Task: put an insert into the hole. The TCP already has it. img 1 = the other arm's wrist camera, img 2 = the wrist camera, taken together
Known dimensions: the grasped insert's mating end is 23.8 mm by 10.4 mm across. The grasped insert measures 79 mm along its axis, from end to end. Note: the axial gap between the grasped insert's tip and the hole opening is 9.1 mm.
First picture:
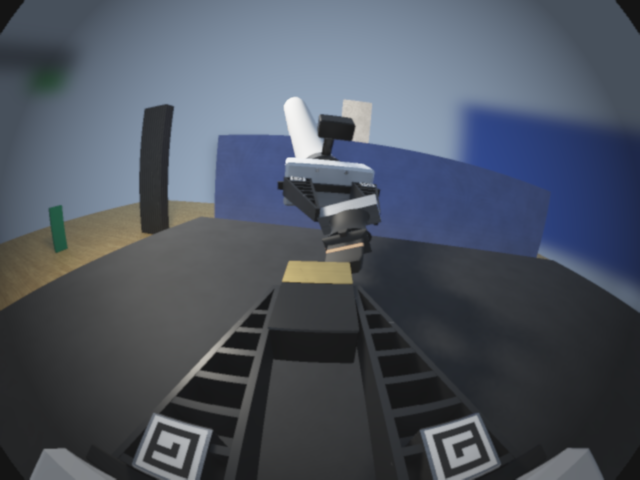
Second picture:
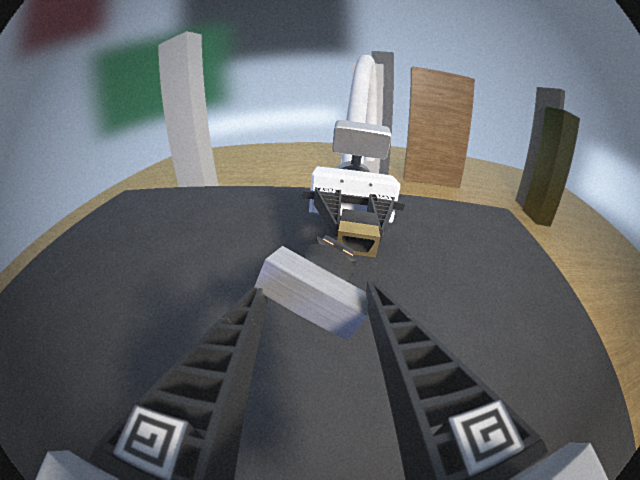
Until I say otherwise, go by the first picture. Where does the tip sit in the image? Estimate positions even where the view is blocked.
(345, 269)
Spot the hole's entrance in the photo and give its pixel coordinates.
(318, 276)
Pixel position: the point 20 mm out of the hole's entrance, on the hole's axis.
(320, 259)
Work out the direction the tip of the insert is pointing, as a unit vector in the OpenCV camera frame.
[-0.14, 0.54, -0.83]
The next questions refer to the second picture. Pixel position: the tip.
(337, 247)
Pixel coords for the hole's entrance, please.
(357, 244)
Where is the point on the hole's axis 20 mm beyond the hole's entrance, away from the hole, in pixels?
(357, 258)
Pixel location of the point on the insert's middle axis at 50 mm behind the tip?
(322, 275)
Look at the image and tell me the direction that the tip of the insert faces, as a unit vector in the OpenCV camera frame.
[0.23, -0.27, 0.94]
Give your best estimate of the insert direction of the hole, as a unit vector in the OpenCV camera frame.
[0.15, -0.45, 0.88]
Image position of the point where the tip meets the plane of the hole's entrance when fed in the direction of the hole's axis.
(338, 241)
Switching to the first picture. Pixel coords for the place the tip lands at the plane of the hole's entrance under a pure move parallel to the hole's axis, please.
(346, 277)
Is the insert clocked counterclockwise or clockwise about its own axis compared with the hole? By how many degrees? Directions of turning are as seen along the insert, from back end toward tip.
clockwise, 19°
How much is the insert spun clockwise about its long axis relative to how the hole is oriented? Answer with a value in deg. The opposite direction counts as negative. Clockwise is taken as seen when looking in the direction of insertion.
19
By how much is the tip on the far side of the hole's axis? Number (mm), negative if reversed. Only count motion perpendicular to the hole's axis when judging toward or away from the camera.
0.7
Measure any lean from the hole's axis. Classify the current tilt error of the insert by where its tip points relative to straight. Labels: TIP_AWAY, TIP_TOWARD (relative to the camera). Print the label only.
TIP_AWAY
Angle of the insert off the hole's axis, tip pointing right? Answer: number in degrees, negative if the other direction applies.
-6
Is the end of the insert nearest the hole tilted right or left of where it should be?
left
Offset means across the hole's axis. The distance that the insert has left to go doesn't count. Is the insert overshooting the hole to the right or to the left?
right
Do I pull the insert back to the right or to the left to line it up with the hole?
left
